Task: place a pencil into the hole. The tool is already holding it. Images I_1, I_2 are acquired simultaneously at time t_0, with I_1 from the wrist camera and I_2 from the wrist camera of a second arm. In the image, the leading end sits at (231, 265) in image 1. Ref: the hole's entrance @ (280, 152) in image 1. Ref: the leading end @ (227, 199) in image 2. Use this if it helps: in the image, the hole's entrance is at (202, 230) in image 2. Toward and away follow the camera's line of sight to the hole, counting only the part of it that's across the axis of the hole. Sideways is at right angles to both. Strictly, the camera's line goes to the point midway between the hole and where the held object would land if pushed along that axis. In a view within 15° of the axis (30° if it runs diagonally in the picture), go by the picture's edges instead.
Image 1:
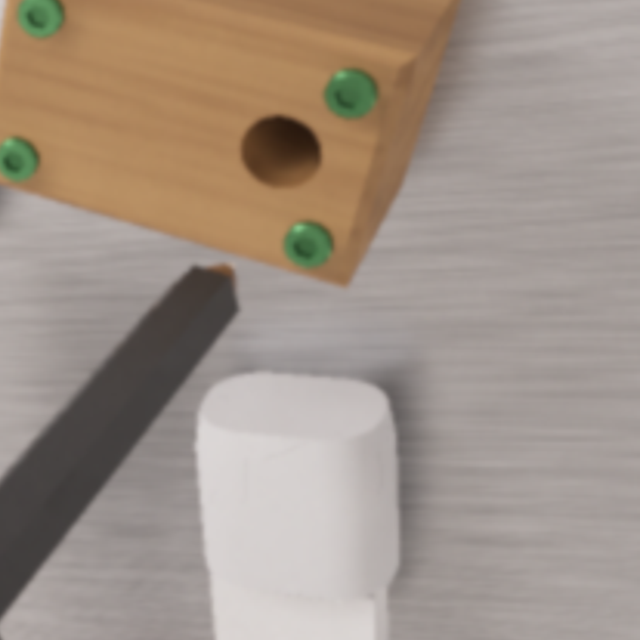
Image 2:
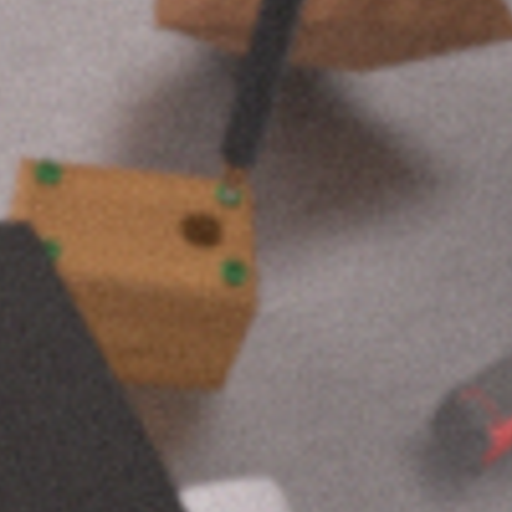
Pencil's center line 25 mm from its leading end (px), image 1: (164, 346)
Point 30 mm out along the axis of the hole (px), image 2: (238, 127)
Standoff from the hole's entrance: 17.2 mm
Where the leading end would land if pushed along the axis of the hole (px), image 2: (206, 256)
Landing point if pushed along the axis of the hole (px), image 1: (272, 202)

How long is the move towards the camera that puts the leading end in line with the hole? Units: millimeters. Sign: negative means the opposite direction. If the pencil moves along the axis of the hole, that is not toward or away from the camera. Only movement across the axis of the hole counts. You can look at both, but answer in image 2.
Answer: -6.0

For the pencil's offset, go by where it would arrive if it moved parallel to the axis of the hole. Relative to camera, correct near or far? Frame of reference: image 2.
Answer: Far

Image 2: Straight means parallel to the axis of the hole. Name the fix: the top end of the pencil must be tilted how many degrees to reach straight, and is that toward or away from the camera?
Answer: 6 degrees toward the camera

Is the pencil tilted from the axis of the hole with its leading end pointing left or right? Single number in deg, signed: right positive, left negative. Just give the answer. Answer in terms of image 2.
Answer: 3

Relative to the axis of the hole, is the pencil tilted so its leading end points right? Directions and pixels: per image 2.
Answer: Yes
